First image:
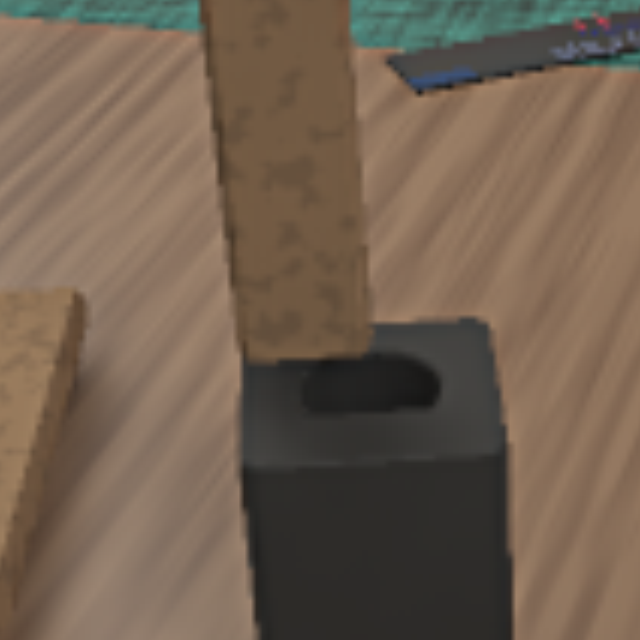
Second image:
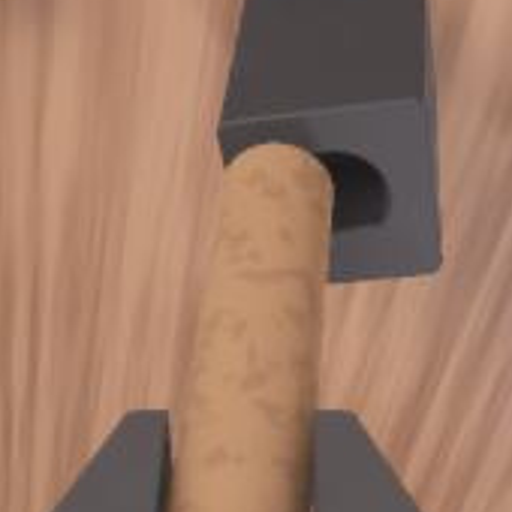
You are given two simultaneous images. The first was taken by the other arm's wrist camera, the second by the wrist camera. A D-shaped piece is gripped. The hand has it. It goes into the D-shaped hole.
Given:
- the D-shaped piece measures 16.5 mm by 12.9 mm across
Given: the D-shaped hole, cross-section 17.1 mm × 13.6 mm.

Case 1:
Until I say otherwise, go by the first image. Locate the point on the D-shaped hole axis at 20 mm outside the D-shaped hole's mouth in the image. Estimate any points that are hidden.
(359, 241)
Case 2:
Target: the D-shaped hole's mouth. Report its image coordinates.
(369, 387)
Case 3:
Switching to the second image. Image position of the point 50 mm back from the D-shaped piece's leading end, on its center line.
(248, 433)
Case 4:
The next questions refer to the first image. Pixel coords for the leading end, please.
(304, 337)
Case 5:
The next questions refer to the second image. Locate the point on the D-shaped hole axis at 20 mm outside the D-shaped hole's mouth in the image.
(327, 281)
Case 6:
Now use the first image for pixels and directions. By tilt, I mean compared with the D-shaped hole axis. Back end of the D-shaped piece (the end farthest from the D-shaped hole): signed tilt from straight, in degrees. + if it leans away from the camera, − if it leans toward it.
-3°
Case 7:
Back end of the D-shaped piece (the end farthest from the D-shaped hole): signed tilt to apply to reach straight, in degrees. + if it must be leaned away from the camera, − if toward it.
3°
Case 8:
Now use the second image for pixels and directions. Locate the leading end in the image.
(277, 191)
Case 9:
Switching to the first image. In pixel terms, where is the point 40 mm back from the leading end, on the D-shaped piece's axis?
(277, 37)
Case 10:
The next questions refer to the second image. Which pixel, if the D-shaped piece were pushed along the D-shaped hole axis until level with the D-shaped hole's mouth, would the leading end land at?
(279, 175)
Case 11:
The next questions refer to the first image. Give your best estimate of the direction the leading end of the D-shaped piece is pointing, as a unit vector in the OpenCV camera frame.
[0.06, 0.83, 0.55]
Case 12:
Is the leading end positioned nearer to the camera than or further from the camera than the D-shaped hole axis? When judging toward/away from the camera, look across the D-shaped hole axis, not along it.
further
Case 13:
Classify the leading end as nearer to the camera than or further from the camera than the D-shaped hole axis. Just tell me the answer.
further
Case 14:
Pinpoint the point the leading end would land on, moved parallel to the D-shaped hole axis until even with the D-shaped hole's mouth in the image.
(307, 367)
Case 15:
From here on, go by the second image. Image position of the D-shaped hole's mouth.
(333, 202)
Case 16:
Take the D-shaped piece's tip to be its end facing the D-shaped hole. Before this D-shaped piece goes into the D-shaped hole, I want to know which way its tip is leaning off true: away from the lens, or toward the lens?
Toward the lens
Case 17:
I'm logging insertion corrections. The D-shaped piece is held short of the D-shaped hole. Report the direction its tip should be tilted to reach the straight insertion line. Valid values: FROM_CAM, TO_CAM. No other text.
FROM_CAM
